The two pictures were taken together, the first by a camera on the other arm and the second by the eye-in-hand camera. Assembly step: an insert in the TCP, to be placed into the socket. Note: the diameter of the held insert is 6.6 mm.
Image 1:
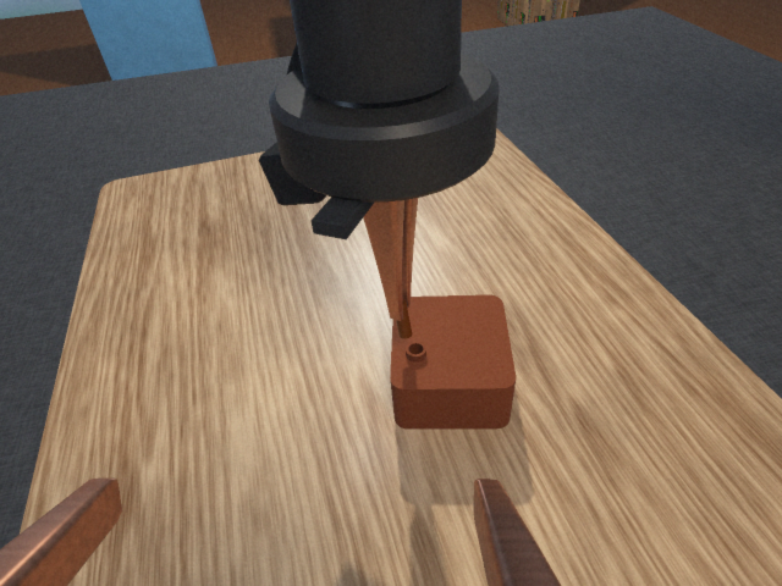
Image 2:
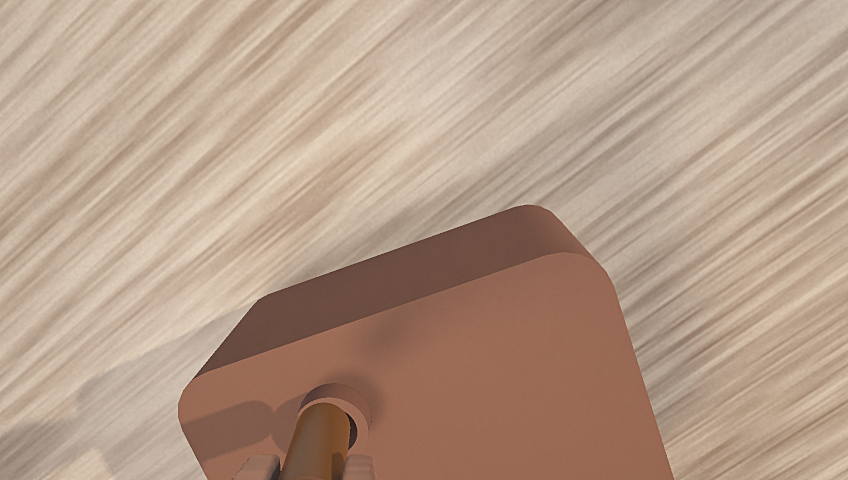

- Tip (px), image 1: (405, 334)
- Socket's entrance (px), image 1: (415, 348)
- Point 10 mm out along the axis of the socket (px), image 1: (415, 335)
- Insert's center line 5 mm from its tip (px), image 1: (404, 326)
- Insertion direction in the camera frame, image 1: [0.06, 0.74, 0.67]
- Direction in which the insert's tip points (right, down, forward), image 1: [0.17, 0.82, 0.55]
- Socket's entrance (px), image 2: (330, 431)
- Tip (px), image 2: (323, 428)
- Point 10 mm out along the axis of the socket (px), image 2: (317, 476)
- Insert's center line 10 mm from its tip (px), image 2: (315, 464)
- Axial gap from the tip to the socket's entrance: 7.9 mm
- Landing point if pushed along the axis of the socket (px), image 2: (333, 396)
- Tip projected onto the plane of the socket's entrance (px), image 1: (406, 345)
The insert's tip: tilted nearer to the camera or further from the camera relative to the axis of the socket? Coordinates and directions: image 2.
Further
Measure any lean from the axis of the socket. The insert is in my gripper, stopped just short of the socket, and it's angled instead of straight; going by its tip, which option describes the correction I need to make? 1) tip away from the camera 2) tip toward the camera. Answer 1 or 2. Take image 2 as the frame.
2
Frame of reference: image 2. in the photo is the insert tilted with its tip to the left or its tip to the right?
left
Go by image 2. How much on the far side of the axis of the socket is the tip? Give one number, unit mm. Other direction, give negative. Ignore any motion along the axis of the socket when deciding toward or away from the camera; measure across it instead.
-5.2
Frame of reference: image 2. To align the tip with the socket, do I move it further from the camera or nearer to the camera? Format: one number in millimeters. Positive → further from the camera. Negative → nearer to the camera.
5.2
